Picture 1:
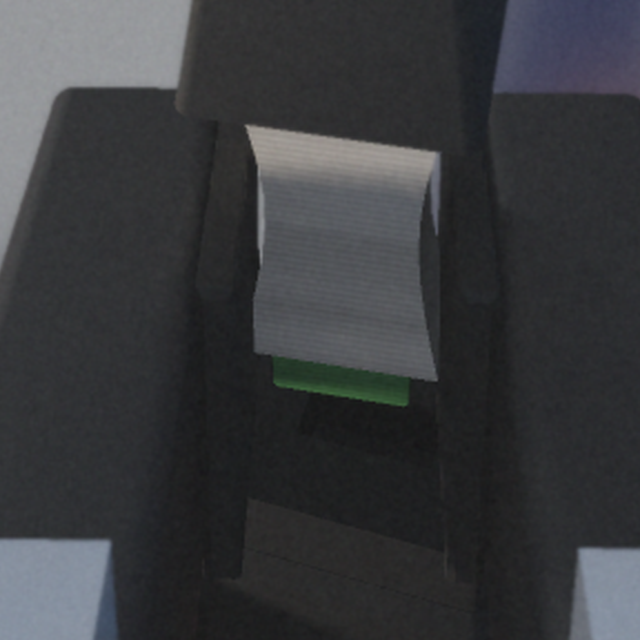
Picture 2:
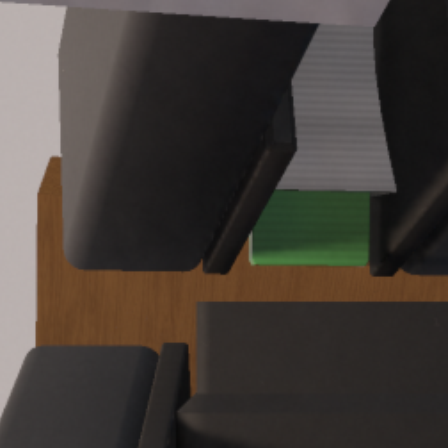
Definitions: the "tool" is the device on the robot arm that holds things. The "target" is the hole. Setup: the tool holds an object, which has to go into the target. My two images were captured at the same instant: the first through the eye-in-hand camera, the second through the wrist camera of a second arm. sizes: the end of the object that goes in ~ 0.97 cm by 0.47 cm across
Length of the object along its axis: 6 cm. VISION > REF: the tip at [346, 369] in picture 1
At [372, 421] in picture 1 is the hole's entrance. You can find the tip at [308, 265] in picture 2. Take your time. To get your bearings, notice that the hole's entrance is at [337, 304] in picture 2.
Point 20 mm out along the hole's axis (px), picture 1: [378, 246]
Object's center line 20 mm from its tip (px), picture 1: [348, 195]
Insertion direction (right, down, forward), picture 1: [0.00, 0.69, 0.73]
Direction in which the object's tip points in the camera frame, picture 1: [0.00, 0.66, 0.75]
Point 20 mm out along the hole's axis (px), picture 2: [337, 62]
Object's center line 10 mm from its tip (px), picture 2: [309, 146]
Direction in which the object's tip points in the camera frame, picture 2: [-0.01, 1.00, 0.01]
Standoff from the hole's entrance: 0.0033 m
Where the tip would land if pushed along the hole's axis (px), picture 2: [308, 305]
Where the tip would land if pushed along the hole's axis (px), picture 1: [346, 395]
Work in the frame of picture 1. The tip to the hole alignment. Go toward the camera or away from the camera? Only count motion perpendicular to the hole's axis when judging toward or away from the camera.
Toward
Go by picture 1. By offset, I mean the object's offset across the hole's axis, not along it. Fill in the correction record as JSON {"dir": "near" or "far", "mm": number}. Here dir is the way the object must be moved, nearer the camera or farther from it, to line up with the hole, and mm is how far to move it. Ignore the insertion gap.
{"dir": "near", "mm": 2.2}
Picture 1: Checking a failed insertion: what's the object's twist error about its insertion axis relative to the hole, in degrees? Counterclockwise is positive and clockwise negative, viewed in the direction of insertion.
7°
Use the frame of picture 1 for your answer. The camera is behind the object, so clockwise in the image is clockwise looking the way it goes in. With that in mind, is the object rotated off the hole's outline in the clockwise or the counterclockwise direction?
It's rotated off in the counterclockwise direction.
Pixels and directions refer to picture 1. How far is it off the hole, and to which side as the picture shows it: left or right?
2.0 mm to the left
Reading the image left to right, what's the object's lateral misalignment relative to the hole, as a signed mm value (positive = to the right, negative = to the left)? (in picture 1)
-2.0 mm
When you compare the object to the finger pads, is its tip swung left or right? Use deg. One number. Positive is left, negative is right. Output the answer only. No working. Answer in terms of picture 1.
0
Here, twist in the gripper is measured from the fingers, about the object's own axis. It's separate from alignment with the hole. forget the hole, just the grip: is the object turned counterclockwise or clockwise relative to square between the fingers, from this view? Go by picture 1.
clockwise
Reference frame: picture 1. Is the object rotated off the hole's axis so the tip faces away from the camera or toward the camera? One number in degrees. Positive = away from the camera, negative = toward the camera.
2
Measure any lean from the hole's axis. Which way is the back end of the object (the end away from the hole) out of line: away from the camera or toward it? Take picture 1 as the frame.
Toward it
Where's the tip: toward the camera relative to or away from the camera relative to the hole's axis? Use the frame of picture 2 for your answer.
Away
